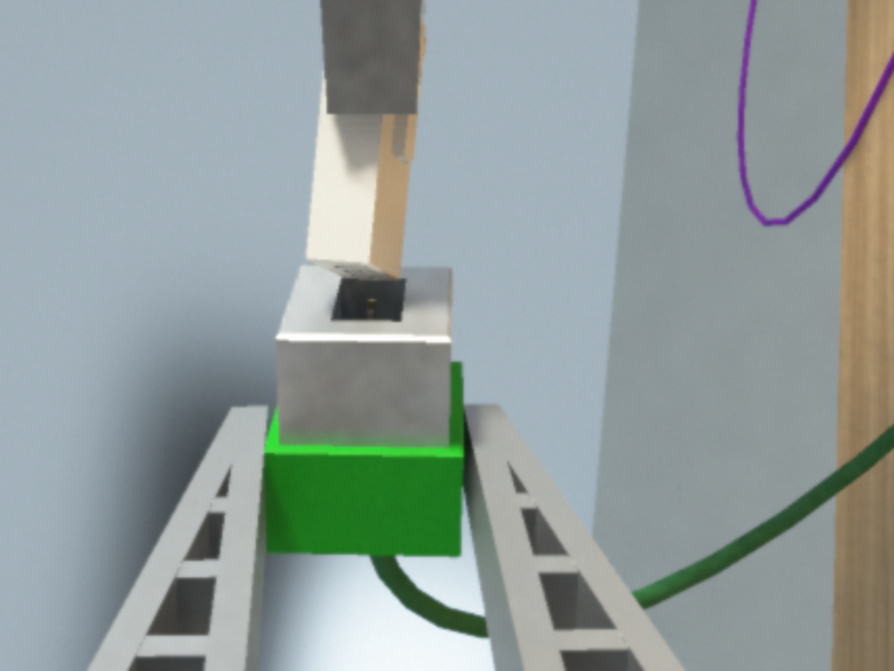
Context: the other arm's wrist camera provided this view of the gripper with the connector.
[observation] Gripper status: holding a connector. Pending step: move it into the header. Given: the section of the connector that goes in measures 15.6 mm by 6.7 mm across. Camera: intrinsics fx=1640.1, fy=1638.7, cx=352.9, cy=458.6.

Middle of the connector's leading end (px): (354, 272)
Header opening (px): (370, 298)
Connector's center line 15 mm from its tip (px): (367, 133)
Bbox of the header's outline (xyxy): [330, 277, 406, 321]
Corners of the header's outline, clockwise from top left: (341, 277), (406, 278), (401, 321), (330, 320)
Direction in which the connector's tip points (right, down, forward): [-0.09, 1.00, 0.02]
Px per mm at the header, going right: 9.2
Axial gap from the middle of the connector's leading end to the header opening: 3 mm
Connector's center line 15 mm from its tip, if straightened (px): (353, 133)
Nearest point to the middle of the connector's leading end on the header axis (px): (370, 272)
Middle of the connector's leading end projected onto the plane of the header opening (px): (354, 298)
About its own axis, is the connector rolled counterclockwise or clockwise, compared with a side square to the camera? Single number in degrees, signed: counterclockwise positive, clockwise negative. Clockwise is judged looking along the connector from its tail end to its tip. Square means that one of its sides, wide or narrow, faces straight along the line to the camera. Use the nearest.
-13.9
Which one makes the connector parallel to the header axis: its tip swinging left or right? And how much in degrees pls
Right, 5.5°
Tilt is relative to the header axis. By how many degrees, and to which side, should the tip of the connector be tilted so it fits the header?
5.5° to the right
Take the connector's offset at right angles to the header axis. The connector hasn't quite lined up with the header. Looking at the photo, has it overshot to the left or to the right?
It has overshot to the left.
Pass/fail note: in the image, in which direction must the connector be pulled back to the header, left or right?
Right
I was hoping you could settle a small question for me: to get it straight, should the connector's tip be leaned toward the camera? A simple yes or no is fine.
No
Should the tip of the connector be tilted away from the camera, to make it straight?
Yes
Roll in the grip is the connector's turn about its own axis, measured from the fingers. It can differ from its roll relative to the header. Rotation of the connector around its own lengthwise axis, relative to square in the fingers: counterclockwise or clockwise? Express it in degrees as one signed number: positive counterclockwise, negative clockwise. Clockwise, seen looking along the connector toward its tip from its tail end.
-11.8
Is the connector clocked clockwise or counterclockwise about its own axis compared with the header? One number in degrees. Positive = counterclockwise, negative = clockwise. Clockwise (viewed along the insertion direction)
-10.9
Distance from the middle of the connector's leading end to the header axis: 2 mm
